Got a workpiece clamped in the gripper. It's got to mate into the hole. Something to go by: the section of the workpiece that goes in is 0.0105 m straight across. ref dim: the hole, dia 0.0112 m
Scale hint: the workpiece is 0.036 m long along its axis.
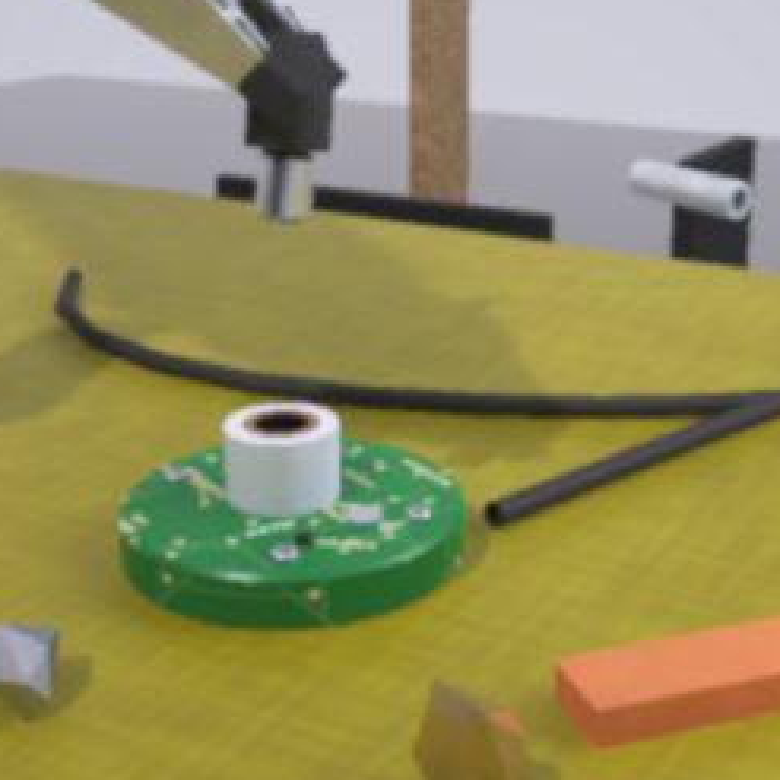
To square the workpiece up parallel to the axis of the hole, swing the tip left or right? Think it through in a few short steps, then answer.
Tip at [282, 222]
30 mm back along its center line: [292, 62]
If it were straight, that would be at [277, 62]
The difference has a component of 15.3 px right
At about 5.44 px/mm, that's 15.3 / 5.44 = 2.8 mm
Its upper end leans asin(2.8 / 30) = 5° that way, so its tip points left
Answer: Right
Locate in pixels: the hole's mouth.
[281, 423]
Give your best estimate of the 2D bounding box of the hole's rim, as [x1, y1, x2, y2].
[253, 413, 309, 433]
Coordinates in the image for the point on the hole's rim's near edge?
[281, 433]
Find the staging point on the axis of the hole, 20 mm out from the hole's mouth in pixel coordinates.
[278, 326]
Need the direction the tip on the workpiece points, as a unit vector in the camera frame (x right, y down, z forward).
[-0.09, 0.98, 0.17]
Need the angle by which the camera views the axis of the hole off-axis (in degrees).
69
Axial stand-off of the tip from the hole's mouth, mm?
40.7 mm
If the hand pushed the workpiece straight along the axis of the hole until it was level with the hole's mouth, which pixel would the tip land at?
[288, 423]
